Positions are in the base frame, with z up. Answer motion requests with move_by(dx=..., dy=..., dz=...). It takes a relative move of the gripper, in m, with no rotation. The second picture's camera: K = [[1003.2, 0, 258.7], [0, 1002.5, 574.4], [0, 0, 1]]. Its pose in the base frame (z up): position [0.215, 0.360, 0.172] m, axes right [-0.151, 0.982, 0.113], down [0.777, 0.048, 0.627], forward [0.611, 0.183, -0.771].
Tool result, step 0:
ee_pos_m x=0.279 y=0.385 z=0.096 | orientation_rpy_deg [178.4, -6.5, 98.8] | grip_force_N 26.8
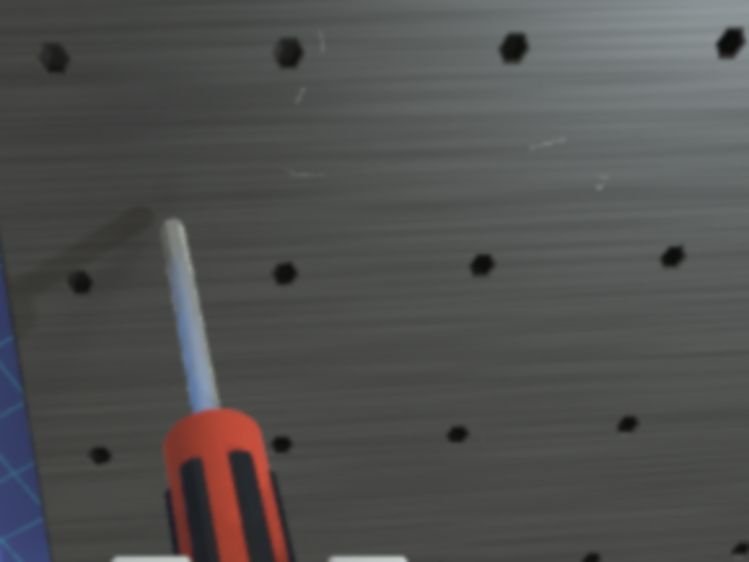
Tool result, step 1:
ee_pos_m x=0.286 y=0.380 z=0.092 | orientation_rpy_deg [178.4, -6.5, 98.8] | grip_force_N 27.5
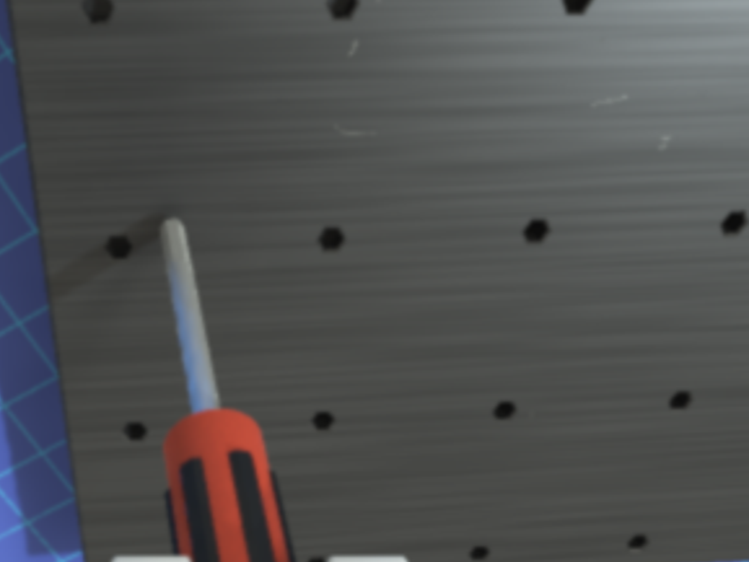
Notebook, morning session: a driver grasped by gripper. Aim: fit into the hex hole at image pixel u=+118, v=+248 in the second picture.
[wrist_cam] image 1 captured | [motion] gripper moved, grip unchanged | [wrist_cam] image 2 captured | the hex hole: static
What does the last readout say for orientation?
[178.4, -6.5, 98.8]

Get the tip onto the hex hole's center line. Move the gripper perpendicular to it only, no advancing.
move_by(dx=0.005, dy=-0.007, dz=0.000)
